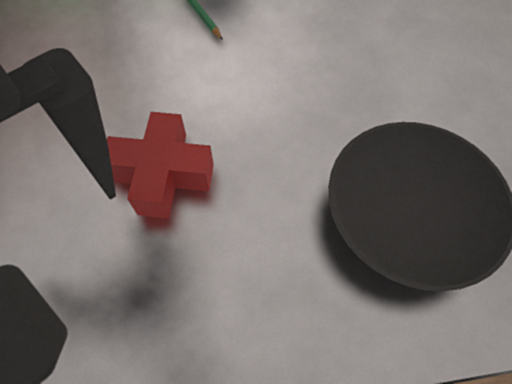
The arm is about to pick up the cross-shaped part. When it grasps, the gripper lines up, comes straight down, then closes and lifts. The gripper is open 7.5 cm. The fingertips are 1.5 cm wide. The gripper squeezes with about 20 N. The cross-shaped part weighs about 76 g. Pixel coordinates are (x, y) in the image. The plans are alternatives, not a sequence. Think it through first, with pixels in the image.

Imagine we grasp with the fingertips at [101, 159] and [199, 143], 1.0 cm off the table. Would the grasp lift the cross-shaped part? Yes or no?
Way in: clear.
The fingers overlap it by 1.8 cm from their tips.
Width at the pads: 5.5 cm
Once gripped, the pads press on it about 15° from head-on.
Weight: about 76 g
Center of mass: [159, 164], 1.6 cm horizontally from the middle of where it's gripped
The pads can hold that.
Answer: Yes

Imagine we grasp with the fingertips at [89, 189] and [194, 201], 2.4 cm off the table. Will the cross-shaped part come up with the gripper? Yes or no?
Way in: clear.
The fingers overlap it by 0.4 cm from their tips.
Width at the pads: 2.3 cm
Once gripped, the pads press on it head-on.
Weight: about 76 g
Center of mass: [159, 164], 3.2 cm horizontally from the middle of where it's gripped
The pads can hold that.
Answer: Yes
